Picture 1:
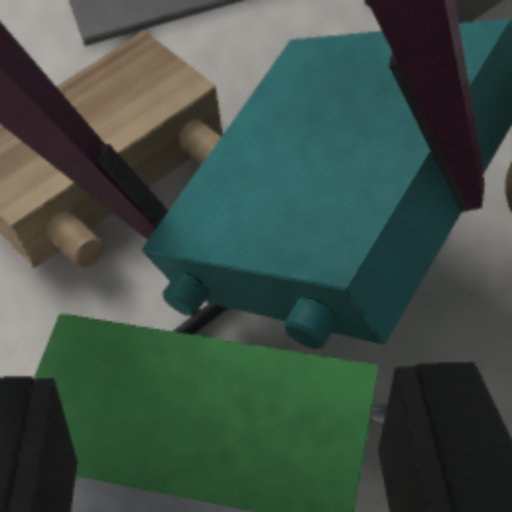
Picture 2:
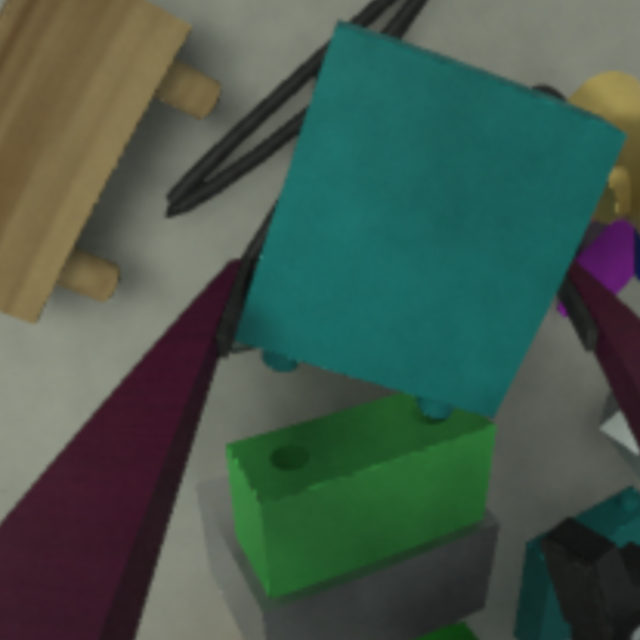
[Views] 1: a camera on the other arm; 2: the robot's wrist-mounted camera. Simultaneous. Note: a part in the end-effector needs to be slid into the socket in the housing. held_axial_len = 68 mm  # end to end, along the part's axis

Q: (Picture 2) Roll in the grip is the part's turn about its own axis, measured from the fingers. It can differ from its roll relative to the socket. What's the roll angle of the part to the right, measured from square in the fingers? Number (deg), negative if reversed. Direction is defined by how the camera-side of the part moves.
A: 1
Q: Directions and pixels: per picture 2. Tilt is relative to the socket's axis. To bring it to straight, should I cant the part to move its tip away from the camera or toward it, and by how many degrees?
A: Tip away from the camera, 3°
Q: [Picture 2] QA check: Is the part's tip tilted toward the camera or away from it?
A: The tip is tilted 3° toward the camera.
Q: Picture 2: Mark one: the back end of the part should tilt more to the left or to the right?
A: left
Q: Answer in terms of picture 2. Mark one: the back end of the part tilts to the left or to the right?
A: right
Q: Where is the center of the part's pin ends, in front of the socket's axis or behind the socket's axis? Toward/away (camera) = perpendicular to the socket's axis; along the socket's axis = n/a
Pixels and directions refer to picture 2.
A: behind
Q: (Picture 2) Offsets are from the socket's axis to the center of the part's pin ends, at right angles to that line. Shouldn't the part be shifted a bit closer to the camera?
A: Yes
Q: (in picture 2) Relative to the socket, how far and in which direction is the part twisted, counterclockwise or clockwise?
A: It's twisted 28° clockwise.
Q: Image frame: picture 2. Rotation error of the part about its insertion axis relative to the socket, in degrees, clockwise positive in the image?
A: +28
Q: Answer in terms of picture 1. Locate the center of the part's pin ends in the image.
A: (234, 320)
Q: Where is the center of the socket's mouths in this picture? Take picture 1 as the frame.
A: (220, 366)
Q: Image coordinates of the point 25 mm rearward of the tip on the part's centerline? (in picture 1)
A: (301, 217)
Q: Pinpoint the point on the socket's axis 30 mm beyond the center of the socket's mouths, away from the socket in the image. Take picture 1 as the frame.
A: (258, 232)
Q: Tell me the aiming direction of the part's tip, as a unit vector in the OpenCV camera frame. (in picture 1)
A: [-0.51, 0.82, -0.26]
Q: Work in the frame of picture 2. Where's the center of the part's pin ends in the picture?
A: (356, 386)
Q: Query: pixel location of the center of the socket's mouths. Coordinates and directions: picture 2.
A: (363, 435)
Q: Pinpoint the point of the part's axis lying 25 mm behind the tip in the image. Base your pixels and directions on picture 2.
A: (399, 281)
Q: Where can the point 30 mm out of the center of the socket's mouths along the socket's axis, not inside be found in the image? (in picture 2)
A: (363, 310)
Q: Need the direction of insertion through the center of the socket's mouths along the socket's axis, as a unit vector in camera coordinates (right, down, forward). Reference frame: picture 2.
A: [0.04, 0.89, 0.46]
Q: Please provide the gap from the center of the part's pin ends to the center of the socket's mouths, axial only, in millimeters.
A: 11
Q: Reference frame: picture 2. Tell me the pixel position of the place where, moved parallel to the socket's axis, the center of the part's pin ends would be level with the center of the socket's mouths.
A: (356, 429)
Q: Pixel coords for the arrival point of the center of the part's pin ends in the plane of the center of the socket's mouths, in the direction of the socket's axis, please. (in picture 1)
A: (220, 372)
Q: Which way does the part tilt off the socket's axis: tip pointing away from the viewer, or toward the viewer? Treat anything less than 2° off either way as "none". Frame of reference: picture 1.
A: away
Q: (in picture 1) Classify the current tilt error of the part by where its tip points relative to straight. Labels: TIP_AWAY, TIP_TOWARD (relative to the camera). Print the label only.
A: TIP_AWAY
